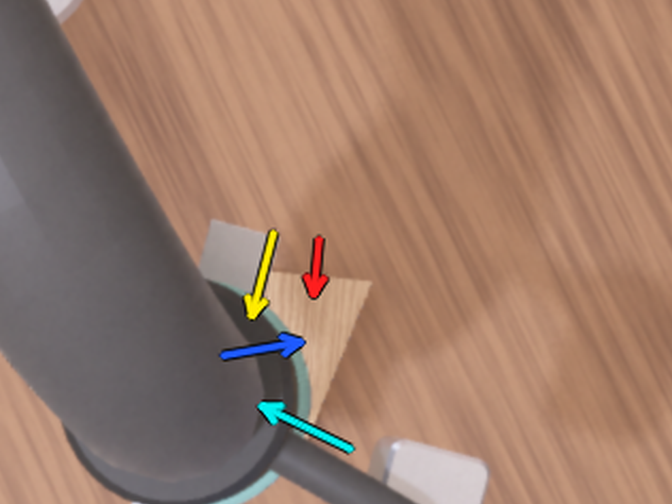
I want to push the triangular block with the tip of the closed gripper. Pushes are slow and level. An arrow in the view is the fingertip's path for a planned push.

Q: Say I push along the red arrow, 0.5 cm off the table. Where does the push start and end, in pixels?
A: From (319, 239) to (313, 294)

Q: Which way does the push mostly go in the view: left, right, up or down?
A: down

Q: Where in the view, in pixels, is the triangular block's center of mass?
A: (308, 340)

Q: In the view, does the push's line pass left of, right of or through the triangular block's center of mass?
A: Through it

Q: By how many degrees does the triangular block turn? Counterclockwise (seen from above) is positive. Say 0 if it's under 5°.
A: 0
